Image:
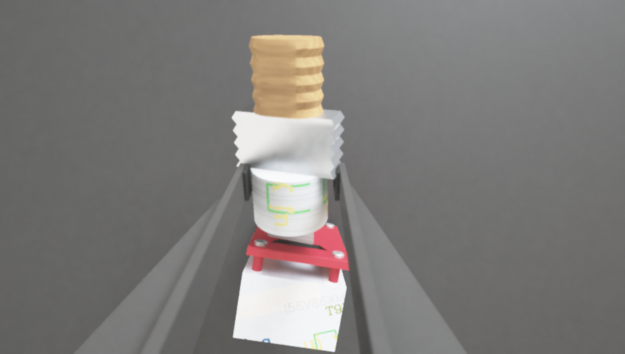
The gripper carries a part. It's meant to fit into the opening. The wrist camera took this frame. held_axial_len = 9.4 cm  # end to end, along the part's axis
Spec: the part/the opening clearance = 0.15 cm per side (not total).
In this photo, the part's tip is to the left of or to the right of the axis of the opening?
left
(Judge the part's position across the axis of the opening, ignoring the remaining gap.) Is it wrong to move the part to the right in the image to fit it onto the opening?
No
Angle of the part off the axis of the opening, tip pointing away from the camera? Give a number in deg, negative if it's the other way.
18
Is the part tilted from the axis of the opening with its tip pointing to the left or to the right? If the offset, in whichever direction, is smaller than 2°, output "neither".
right
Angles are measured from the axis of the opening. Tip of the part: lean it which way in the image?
Left
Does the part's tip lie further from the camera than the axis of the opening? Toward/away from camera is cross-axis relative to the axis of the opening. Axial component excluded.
no
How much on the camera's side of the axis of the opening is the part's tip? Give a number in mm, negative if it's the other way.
4.3
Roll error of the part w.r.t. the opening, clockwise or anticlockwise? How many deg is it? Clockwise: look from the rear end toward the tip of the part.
clockwise, 18°
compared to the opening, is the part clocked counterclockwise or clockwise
clockwise
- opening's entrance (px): (299, 244)
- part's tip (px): (291, 238)
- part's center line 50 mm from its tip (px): (289, 144)
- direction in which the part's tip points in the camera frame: [0.00, 0.91, 0.42]
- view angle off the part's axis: 56°
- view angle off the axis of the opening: 73°
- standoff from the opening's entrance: 3.9 mm
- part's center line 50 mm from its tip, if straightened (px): (308, 139)
